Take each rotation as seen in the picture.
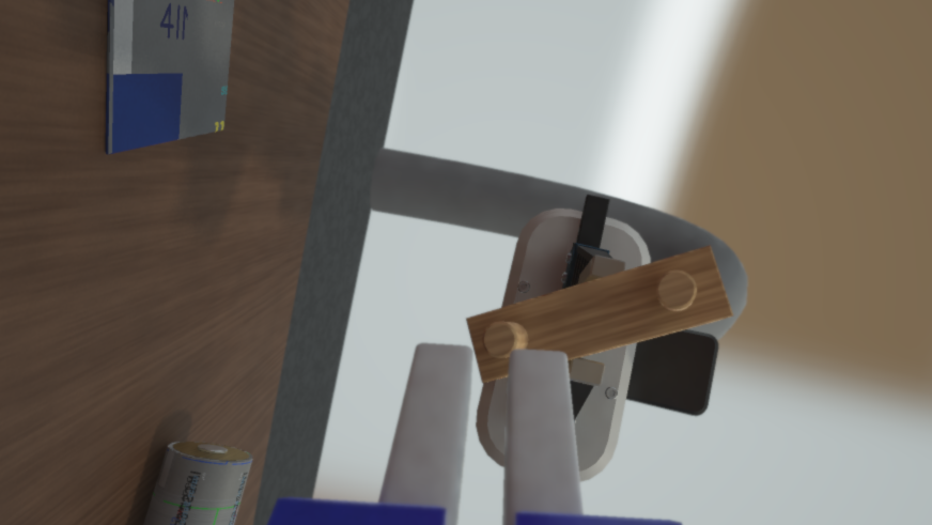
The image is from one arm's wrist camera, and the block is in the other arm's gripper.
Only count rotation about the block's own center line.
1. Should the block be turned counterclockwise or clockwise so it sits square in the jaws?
clockwise
